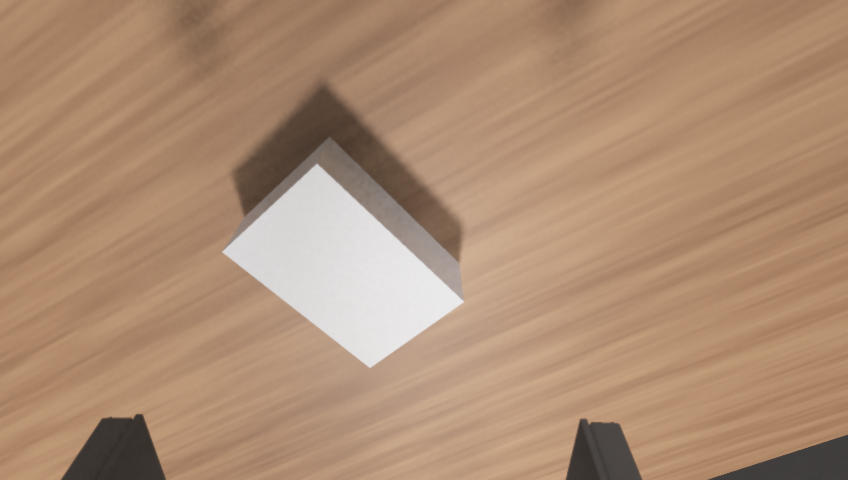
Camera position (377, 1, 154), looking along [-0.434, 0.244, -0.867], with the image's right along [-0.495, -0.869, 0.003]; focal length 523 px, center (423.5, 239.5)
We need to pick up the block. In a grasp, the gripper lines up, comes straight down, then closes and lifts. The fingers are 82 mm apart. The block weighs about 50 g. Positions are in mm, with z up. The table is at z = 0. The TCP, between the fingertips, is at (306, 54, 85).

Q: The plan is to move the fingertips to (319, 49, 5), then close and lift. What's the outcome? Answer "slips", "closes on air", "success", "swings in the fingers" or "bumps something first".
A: bumps something first

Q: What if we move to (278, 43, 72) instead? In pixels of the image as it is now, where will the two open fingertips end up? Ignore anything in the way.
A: (299, 459) and (644, 462)

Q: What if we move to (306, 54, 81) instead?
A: (164, 437) and (566, 441)

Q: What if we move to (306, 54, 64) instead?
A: (196, 374) and (548, 378)

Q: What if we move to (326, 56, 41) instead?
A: (170, 262) and (492, 266)
